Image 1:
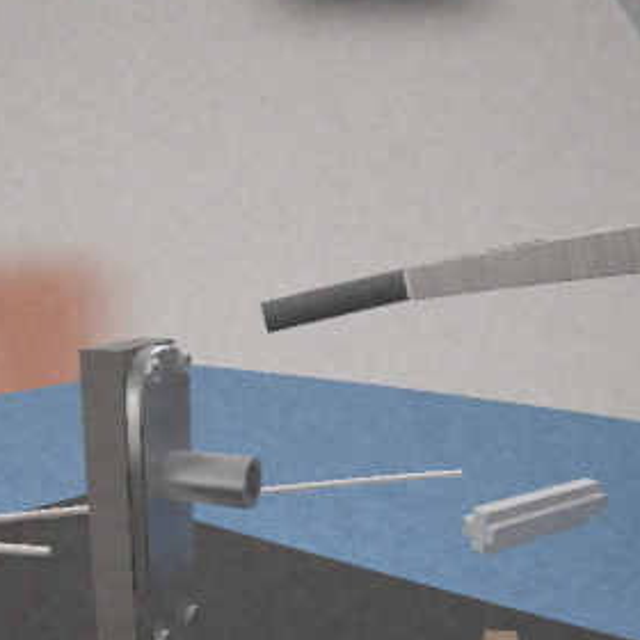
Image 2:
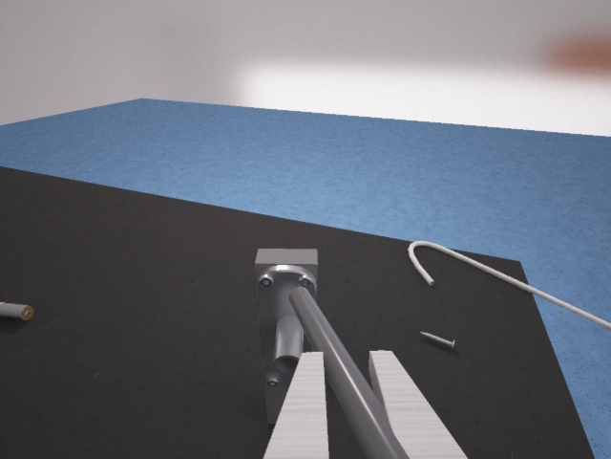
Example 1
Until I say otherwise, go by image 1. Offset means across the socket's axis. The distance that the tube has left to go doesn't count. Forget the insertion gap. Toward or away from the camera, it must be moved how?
Away from the camera
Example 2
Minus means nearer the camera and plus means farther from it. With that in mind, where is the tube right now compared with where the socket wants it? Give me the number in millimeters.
-3.0 mm
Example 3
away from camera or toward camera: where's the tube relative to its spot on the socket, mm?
toward camera, 3.0 mm
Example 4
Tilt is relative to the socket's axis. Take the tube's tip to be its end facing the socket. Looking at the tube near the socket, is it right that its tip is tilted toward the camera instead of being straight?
Yes
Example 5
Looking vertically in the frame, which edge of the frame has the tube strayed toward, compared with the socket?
The top edge
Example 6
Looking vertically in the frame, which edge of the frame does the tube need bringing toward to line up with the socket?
The bottom edge
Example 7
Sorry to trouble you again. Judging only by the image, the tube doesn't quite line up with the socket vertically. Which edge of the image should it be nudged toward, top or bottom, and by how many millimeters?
Bottom, 42.9 mm
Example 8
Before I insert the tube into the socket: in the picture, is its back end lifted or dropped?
Lifted
